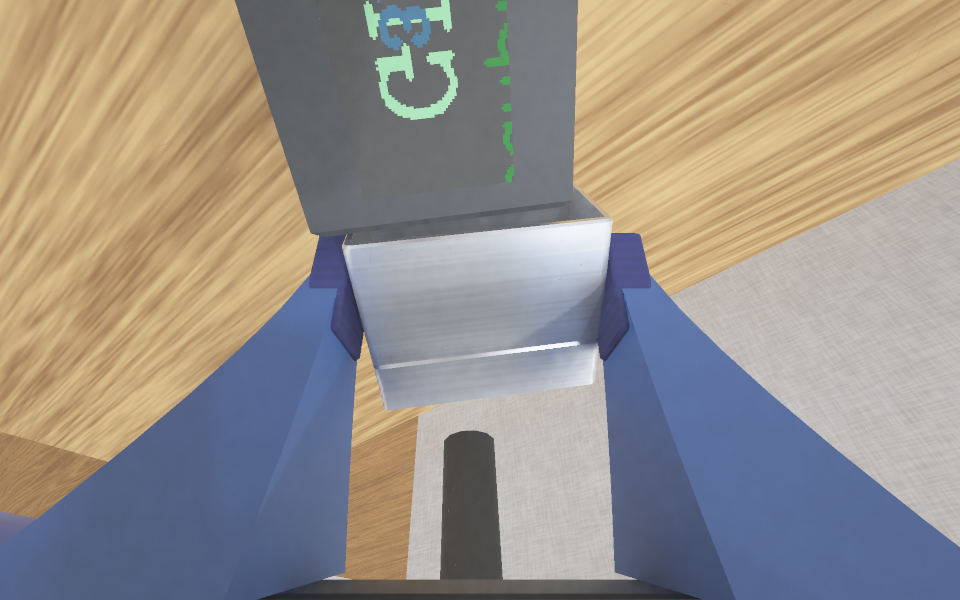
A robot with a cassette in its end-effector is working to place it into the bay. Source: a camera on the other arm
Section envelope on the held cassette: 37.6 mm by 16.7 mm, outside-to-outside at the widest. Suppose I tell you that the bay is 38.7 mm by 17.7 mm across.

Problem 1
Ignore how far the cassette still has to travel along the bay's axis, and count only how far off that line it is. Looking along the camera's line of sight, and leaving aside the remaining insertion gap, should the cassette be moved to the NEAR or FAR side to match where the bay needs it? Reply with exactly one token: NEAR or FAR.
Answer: FAR
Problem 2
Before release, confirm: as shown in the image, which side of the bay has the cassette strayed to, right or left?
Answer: Left
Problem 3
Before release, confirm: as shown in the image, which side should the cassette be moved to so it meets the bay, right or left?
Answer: Right
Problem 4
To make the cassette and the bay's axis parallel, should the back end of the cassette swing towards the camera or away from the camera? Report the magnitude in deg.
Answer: towards, 1°
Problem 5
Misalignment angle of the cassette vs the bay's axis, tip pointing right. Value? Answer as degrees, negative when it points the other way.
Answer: +1
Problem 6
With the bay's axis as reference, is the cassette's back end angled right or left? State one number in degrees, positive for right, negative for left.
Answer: -1
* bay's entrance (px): (473, 209)
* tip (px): (442, 206)
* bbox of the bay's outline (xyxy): [349, 183, 605, 243]
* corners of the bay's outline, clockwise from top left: (364, 203), (570, 183), (605, 216), (349, 243)
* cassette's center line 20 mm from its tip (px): (422, 64)
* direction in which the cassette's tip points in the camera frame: [0.09, 0.85, 0.53]
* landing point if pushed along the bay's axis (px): (443, 216)
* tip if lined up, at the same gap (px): (473, 199)
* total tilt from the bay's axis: 2°
